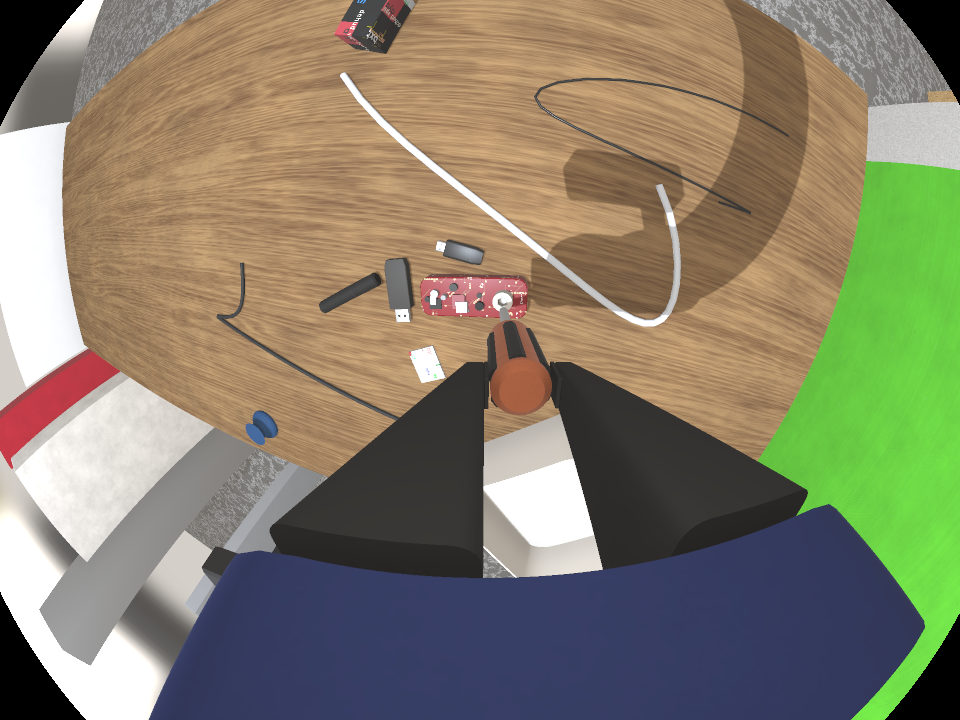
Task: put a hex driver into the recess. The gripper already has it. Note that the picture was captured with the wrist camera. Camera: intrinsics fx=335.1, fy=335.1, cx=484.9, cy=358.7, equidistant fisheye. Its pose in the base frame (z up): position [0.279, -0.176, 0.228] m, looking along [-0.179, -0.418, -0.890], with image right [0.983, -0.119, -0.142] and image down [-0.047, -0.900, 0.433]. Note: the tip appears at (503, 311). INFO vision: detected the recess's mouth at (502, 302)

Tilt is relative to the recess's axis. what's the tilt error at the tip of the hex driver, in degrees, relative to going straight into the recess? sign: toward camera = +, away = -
-7°

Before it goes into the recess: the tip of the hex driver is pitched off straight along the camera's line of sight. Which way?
Away from the lens

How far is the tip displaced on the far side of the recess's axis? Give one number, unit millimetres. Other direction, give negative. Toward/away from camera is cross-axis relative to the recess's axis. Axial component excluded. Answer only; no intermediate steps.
2.2

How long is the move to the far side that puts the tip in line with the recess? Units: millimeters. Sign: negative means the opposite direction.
-2.2

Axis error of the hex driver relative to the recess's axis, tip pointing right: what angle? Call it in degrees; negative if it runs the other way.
-6

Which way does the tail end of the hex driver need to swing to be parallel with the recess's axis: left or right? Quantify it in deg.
6° left

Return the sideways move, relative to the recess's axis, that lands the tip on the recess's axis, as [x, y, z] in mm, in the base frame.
[-1.6, 3.0, 0.0]

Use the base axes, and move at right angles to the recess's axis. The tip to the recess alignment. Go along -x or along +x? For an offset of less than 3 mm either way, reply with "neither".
neither

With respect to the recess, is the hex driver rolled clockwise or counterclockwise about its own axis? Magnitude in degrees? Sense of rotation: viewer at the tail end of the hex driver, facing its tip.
Unclear from this view: somewhere between 21° clockwise and 7° counterclockwise. I'd look again from closer, or from another side.

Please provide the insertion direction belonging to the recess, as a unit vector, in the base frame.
[0.00, 0.00, -1.00]

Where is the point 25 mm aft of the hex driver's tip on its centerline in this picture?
(505, 319)

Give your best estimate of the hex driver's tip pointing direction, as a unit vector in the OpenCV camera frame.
[0.00, -0.36, 0.93]

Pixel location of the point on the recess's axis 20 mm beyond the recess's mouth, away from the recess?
(499, 310)

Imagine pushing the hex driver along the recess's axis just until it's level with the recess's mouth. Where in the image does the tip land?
(504, 306)
